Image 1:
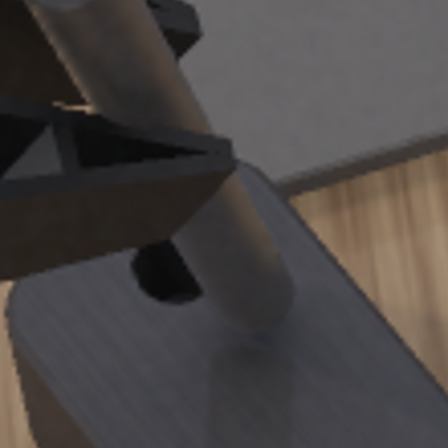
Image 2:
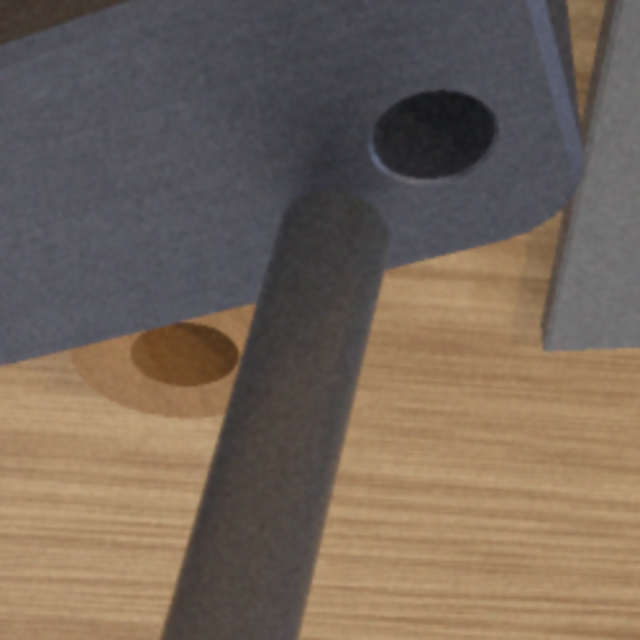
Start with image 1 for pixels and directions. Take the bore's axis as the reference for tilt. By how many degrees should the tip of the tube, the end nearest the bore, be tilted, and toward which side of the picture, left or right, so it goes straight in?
6° to the left
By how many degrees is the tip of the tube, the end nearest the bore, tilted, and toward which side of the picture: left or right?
6° to the right
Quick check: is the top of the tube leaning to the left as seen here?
Yes.
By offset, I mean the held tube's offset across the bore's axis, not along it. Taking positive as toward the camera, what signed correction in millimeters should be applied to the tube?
-7.0 mm
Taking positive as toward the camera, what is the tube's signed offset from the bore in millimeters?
+7.0 mm
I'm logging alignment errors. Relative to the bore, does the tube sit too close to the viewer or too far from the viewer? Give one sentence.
It sits too close to the viewer.
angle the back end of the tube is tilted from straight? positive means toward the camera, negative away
+13°
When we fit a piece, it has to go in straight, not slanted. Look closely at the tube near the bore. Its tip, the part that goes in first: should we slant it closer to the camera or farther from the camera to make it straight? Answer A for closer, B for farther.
A
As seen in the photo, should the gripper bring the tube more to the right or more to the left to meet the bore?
It should bring it more to the left.
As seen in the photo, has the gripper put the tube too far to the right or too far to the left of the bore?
It has put it too far to the right.
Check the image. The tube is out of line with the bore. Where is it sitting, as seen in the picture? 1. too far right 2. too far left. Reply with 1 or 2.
1
